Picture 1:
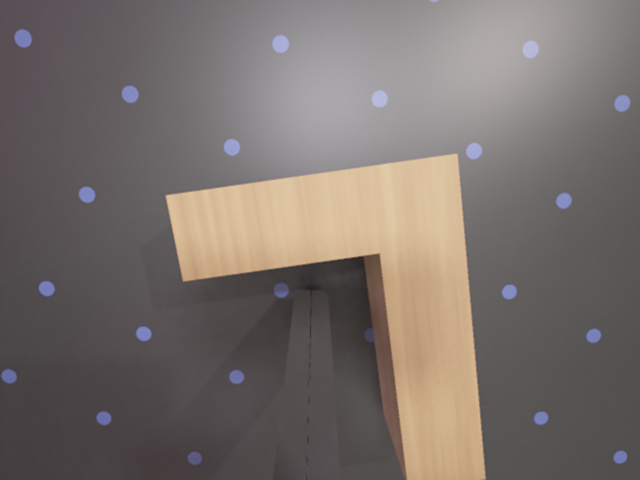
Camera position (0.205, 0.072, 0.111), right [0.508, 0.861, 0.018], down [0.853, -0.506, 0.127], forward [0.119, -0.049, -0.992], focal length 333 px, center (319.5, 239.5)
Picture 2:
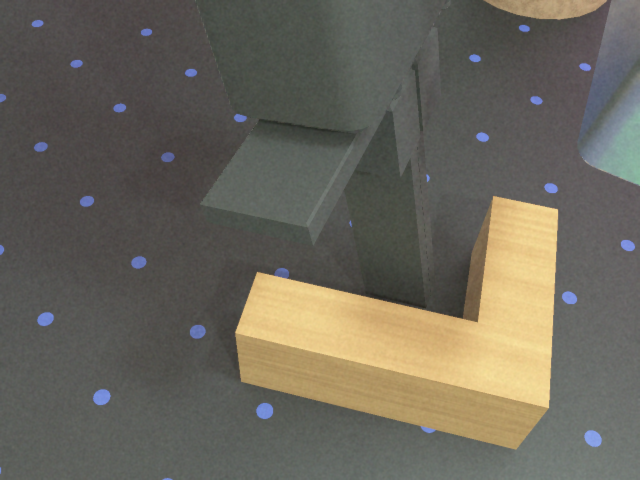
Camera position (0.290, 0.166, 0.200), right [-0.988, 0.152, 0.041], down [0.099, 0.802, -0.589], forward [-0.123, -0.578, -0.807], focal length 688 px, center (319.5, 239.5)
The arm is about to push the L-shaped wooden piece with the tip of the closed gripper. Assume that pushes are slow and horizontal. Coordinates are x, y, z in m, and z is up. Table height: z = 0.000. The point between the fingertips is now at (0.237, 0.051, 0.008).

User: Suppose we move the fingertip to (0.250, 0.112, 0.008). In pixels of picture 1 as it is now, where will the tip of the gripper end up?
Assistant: (495, 256)

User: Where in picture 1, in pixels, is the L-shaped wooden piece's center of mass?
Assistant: (366, 279)

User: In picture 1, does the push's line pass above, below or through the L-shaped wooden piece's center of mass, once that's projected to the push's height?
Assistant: Below it

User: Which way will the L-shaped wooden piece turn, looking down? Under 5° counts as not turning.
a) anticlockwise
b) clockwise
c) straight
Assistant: a
